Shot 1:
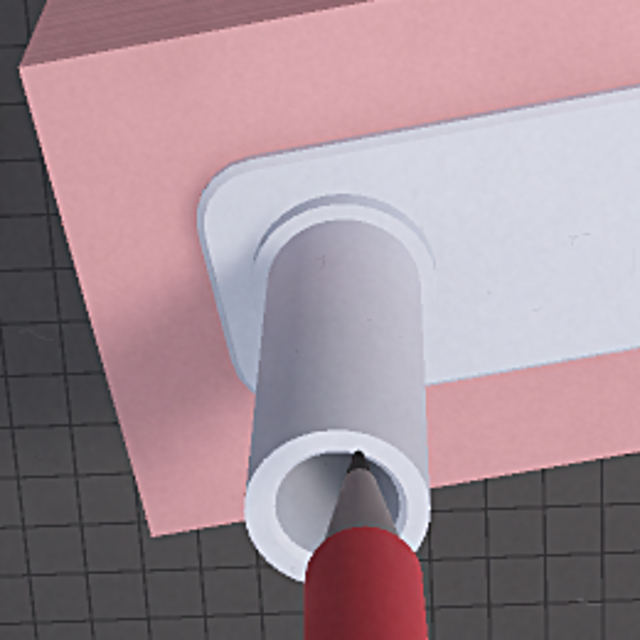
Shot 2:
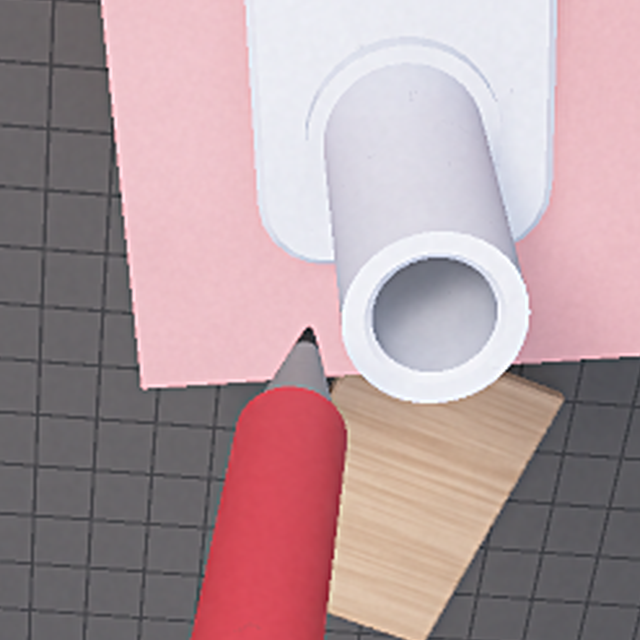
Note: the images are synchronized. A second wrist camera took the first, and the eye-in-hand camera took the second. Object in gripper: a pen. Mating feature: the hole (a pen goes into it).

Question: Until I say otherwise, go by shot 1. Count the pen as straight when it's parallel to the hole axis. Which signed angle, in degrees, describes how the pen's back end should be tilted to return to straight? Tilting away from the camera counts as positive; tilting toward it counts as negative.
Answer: +6°
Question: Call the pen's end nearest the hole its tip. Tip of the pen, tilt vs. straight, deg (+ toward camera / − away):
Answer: -6°
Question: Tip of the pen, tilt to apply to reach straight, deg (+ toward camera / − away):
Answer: 6°
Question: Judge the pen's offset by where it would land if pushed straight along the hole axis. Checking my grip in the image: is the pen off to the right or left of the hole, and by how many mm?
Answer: Right, 1.9 mm
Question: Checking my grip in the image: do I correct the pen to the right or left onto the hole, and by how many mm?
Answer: Left, 1.9 mm
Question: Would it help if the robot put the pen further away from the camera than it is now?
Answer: Yes
